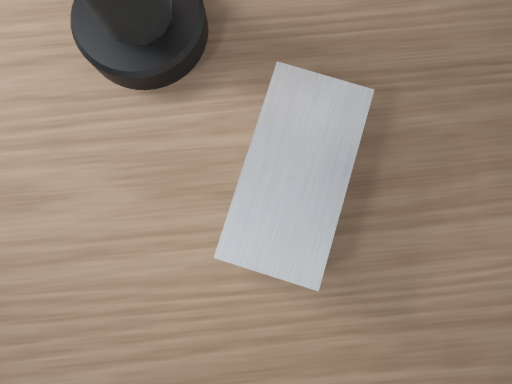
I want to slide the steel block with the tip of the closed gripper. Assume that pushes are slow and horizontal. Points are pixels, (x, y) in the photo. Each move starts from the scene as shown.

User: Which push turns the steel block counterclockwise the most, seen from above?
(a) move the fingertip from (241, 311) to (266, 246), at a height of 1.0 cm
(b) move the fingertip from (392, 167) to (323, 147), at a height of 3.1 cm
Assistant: (b)

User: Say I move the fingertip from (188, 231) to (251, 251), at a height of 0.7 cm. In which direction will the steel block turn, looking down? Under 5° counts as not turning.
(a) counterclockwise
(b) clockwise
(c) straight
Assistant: a

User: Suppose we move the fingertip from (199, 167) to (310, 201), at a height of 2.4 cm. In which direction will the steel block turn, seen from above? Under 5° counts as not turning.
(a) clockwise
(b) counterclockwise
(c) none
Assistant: b

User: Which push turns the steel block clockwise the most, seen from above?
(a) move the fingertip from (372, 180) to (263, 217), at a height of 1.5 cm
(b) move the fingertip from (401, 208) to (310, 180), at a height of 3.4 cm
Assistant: (a)

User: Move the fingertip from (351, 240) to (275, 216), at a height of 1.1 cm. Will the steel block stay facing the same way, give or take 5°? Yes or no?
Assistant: No

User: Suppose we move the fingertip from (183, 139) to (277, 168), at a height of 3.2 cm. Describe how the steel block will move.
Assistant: It slides along with almost no turn.
